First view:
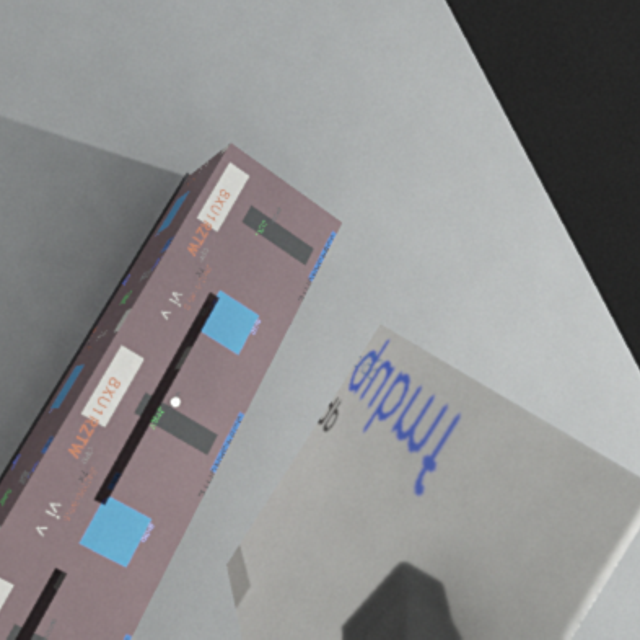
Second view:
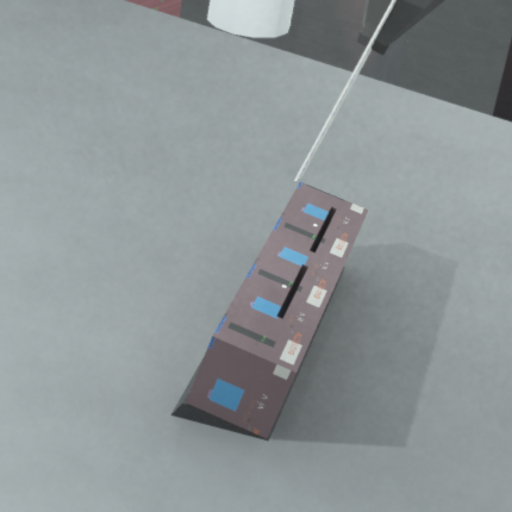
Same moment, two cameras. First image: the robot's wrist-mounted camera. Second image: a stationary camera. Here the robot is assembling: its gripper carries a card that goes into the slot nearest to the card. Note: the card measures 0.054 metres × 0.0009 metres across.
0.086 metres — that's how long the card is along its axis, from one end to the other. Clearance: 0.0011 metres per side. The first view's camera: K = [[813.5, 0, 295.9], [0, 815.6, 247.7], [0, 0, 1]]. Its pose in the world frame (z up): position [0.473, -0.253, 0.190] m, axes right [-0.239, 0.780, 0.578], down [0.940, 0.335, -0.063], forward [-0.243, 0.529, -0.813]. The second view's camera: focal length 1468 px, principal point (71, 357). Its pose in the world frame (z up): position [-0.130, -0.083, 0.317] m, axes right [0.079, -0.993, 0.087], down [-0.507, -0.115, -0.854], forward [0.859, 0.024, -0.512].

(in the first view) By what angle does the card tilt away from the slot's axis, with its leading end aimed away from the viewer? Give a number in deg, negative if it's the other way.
14

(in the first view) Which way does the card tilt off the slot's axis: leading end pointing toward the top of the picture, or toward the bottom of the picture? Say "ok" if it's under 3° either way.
Up

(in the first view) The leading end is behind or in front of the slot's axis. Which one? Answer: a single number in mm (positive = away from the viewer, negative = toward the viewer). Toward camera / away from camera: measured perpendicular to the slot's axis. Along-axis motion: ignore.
14.2

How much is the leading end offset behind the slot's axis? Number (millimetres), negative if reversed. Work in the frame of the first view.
14.2

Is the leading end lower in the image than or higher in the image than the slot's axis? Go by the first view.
Lower

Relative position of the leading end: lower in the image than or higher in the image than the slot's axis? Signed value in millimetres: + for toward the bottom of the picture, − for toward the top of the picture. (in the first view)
9.8
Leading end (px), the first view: (305, 444)
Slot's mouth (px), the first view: (160, 393)
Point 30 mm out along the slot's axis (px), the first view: (201, 391)
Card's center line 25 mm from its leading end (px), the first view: (335, 493)
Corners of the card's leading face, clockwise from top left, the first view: (376, 329), (380, 332), (234, 560), (230, 558)
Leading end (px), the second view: (298, 178)
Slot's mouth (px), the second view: (293, 290)
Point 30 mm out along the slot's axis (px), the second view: (316, 235)
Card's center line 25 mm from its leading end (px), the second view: (326, 127)
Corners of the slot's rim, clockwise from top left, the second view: (302, 264), (308, 266), (282, 319), (276, 316)
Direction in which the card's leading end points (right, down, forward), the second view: [-0.45, 0.86, 0.24]
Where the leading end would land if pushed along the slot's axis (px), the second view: (259, 273)
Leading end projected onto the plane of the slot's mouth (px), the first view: (213, 436)

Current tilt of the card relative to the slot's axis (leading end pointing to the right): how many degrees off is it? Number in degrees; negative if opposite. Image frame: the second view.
-6

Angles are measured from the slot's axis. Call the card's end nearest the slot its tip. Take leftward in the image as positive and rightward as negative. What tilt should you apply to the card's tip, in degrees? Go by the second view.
-6°
